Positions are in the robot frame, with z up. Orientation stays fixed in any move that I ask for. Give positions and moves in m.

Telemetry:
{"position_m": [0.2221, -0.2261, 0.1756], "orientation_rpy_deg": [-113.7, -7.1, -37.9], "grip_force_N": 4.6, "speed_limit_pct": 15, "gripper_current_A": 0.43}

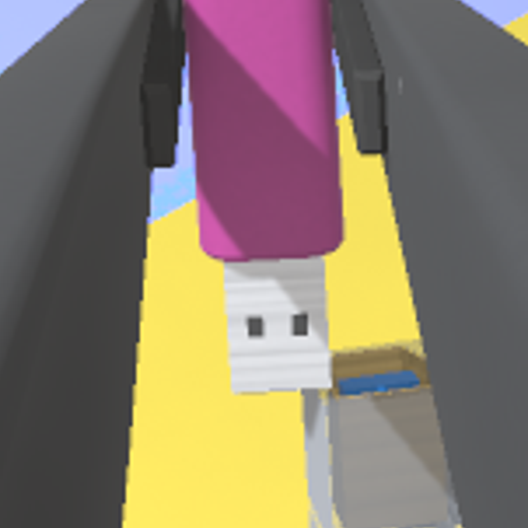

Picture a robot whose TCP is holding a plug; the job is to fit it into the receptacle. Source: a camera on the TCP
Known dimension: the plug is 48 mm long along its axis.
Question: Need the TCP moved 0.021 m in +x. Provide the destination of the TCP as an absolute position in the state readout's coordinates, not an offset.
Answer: [0.2431, -0.2261, 0.1756]
